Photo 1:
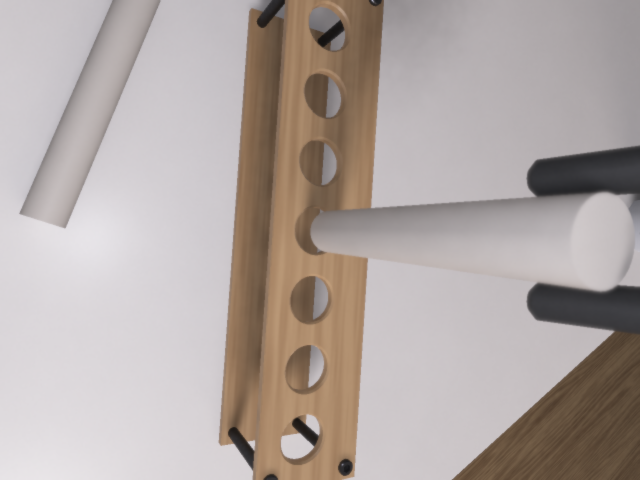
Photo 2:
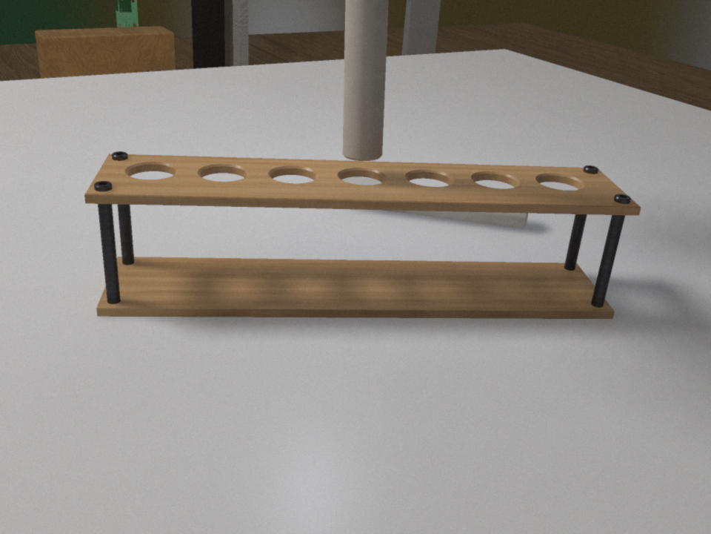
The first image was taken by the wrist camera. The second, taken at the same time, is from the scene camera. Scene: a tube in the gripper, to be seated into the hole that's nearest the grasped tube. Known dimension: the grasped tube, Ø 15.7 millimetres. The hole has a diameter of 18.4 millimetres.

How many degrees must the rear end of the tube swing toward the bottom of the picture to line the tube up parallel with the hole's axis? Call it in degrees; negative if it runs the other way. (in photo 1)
-1

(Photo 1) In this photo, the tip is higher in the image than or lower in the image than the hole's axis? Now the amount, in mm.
0.6 mm lower

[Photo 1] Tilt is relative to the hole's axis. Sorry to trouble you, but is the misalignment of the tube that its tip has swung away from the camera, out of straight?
Yes

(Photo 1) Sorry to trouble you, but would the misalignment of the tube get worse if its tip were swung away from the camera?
Yes

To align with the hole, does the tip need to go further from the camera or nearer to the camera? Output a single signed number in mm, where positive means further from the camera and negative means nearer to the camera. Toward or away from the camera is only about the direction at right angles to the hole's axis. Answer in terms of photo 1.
-0.4
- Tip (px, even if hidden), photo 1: [328, 231]
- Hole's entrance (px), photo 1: [317, 230]
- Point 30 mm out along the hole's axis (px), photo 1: [358, 229]
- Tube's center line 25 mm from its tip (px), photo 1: [360, 232]
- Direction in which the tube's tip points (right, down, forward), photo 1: [-0.40, -0.03, 0.91]
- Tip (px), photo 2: [362, 156]
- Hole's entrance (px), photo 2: [362, 176]
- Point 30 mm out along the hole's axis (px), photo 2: [367, 101]
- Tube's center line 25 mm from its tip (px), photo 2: [364, 92]
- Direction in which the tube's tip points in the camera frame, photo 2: [-0.03, 0.92, 0.39]
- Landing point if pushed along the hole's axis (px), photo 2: [360, 176]
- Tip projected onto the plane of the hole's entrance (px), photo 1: [318, 231]

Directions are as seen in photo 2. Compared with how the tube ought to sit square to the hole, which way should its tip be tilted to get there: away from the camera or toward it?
Away from the camera

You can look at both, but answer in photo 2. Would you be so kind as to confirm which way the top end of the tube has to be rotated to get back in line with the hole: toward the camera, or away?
Toward

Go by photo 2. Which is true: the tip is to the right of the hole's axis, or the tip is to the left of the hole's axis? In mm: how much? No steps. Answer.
0.5 mm left

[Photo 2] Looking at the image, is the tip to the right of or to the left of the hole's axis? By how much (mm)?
0.5 mm left

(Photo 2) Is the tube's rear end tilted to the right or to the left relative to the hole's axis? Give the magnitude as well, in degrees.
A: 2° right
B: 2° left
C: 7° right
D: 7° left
B

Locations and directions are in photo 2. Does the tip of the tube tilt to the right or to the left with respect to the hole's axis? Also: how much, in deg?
2° right
